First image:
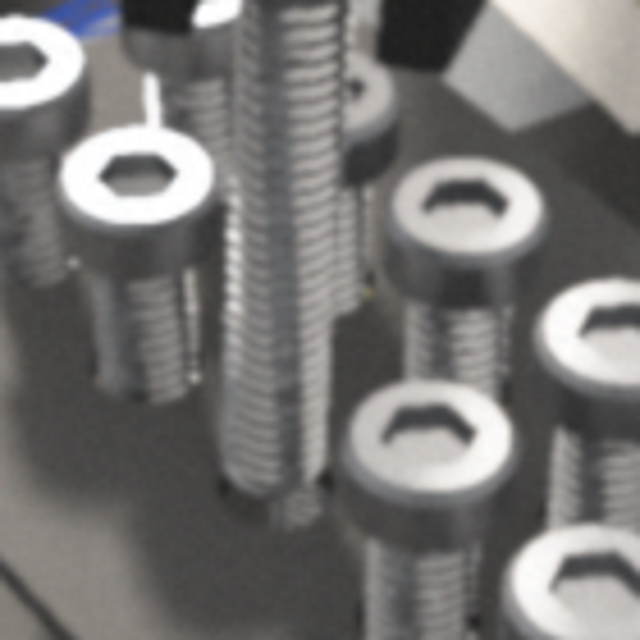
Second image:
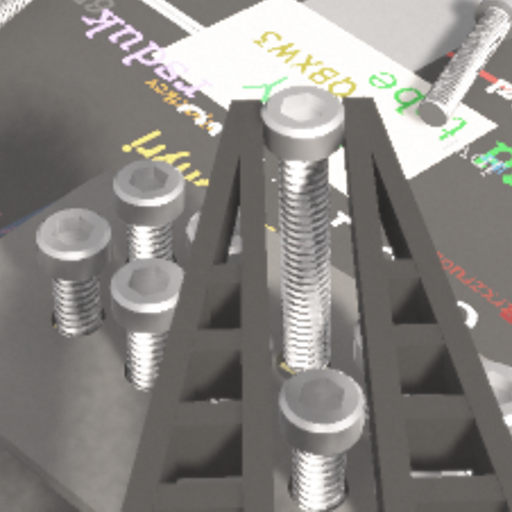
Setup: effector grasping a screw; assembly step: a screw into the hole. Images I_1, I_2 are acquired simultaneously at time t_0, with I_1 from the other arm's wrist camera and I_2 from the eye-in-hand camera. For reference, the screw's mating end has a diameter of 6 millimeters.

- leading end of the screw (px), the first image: (271, 463)
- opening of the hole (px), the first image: (276, 486)
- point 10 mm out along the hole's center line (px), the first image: (276, 359)
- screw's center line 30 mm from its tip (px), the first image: (294, 29)
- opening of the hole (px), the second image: (303, 363)
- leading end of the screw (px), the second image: (306, 357)
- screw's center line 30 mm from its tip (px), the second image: (304, 167)
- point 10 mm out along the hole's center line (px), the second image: (305, 303)
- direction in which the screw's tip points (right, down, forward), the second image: [0.03, 0.88, 0.48]
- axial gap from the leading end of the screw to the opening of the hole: 1.4 mm
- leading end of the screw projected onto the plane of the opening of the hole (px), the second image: (306, 366)
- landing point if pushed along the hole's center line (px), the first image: (271, 481)

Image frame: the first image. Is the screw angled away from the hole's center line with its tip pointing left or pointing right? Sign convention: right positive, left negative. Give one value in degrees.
-2

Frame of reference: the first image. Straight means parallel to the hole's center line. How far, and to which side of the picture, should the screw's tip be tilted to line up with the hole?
2° to the right

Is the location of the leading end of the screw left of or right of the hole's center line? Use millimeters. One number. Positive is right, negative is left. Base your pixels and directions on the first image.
-0.3

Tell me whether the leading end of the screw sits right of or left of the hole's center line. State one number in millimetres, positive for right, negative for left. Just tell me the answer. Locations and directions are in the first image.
-0.3
